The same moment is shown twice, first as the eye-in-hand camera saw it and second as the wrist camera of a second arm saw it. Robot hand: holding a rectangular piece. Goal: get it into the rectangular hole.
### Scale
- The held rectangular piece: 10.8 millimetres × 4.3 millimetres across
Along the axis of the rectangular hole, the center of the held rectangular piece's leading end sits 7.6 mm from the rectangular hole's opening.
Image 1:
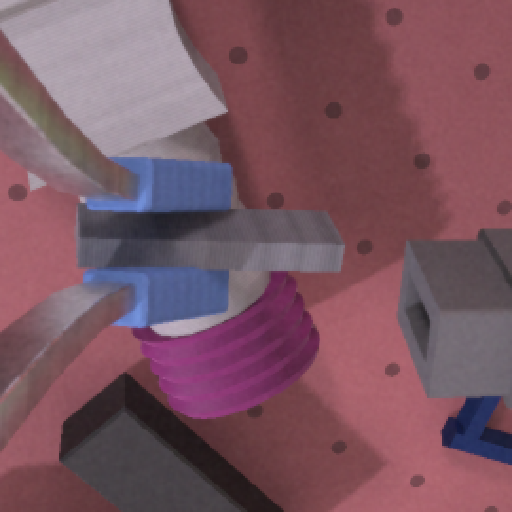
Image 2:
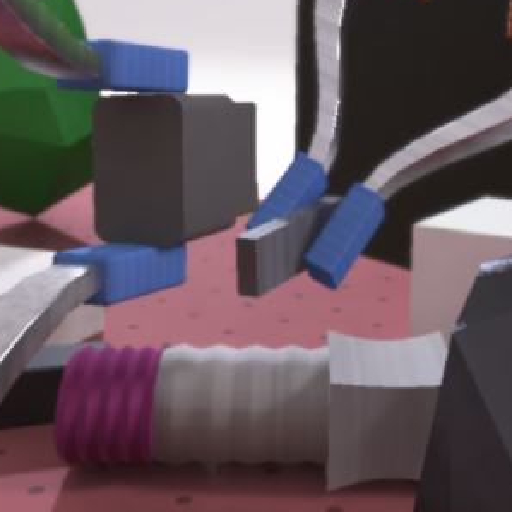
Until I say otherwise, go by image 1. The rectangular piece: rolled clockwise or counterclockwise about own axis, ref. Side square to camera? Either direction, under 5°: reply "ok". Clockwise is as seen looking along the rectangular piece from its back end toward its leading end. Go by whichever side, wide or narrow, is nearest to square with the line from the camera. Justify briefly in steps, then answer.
Across its leading end, its midline runs from (331, 254) to (335, 227)
Square to the camera, that would run from (333, 256) to (333, 225)
So it's rolled about 26° clockwise
=> Clockwise
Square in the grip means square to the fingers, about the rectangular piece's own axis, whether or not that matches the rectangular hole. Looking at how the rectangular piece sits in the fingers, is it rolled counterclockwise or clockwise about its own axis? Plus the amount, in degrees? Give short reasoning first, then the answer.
Across its leading end, its midline runs from (331, 254) to (335, 227)
Square in the fingers, that would run from (332, 256) to (334, 225)
So it's rolled about 23° clockwise
=> Clockwise, 23°
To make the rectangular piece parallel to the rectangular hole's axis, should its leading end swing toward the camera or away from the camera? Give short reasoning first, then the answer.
If it were straight, the rectangular piece would be seen about 80° from end-on
It's seen about 74° from end-on
Its back end leans 80 - 74 = 6° toward the camera, so its leading end points away from the camera
=> Toward
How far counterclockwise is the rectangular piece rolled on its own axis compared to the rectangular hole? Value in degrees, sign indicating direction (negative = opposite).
+1
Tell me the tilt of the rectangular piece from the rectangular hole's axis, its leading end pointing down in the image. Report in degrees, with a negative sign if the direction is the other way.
+1
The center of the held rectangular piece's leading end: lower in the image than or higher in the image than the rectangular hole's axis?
Higher
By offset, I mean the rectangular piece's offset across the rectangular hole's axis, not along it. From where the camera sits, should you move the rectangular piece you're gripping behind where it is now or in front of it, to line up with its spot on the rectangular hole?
In front
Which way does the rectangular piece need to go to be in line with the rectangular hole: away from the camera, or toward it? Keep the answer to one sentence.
It needs to go toward the camera.
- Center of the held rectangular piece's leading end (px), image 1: (333, 241)
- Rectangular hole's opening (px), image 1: (417, 315)
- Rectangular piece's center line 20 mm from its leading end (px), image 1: (191, 237)
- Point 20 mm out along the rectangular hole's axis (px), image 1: (257, 318)
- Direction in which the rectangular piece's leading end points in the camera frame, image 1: [0.94, 0.05, 0.33]
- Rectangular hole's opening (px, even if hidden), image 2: (225, 155)
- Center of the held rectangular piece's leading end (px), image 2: (246, 267)
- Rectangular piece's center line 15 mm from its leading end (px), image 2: (288, 245)
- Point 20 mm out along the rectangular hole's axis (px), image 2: (277, 147)
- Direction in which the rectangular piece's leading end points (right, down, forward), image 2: [-0.41, 0.12, -0.90]
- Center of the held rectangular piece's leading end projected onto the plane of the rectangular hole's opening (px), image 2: (225, 275)
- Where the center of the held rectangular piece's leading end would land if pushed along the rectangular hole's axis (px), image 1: (385, 240)
